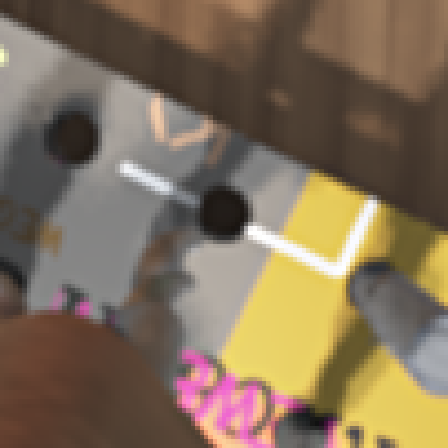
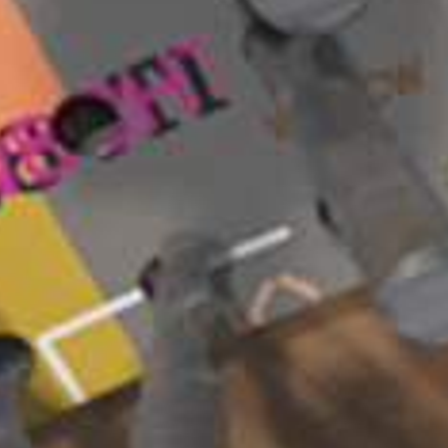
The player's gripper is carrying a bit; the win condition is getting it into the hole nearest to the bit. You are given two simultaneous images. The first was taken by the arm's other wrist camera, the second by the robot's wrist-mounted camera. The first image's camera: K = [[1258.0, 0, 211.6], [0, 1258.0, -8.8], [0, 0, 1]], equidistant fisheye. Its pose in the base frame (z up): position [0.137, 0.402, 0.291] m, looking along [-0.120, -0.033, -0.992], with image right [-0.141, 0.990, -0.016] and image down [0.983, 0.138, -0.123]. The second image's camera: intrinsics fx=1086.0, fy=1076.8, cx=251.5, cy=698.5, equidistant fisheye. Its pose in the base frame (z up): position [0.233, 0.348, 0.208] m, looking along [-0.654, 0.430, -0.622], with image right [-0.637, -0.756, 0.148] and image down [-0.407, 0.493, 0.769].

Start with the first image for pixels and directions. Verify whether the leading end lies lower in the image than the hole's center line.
Yes
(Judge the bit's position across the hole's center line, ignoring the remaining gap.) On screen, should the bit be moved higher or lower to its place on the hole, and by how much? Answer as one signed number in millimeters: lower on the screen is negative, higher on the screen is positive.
+2.6 mm
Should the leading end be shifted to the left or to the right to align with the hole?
Right
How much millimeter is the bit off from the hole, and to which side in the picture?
9.0 mm to the left
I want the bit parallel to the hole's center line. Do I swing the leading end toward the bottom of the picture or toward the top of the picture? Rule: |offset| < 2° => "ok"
Down
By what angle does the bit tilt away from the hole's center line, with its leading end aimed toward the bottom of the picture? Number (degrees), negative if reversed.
-11
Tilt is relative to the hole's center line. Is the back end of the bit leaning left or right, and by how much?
Left, 2°
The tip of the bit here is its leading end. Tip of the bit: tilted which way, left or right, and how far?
2° to the right
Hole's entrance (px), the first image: [223, 214]
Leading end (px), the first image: [179, 227]
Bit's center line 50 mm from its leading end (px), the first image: [158, 301]
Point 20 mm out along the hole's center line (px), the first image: [222, 219]
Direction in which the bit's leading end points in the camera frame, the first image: [0.04, -0.06, 1.00]
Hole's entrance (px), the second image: [172, 282]
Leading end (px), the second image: [193, 245]
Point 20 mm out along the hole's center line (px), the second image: [182, 337]
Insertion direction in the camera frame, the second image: [-0.15, -0.77, 0.62]
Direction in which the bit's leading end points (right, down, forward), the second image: [-0.03, -0.68, 0.74]
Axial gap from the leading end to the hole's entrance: 2.2 mm
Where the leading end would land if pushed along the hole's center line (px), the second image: [192, 240]
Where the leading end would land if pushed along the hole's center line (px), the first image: [180, 226]
